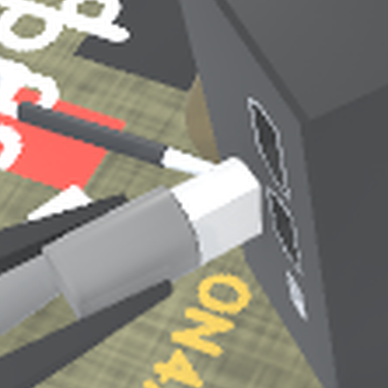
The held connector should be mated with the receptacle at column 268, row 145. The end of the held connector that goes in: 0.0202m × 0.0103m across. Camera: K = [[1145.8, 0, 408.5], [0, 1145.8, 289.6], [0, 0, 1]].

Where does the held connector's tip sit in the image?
(248, 191)
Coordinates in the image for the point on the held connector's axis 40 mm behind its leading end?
(79, 281)
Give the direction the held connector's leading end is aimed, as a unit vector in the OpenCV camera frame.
[0.82, -0.48, 0.32]
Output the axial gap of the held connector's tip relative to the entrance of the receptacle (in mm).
2 mm
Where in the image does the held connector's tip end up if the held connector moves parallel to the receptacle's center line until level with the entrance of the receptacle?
(256, 187)
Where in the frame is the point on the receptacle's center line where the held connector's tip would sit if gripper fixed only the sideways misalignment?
(260, 149)
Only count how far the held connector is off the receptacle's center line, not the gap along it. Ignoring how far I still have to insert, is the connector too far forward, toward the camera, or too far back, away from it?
It's too far back.
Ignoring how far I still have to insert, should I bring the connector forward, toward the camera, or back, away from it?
I should bring it forward.
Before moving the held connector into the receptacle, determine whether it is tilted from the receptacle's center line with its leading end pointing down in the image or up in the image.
up
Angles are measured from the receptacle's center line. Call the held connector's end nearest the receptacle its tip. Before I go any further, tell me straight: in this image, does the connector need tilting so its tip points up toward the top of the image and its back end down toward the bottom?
No
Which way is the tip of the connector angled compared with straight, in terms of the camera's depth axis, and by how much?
Away from the camera, 4°
